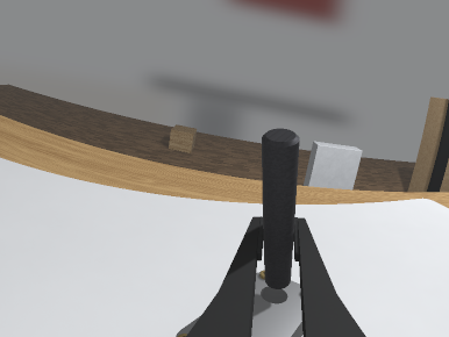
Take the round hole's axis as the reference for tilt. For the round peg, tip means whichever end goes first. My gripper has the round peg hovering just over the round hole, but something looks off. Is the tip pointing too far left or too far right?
Too far right.
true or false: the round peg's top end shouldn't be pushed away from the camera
false
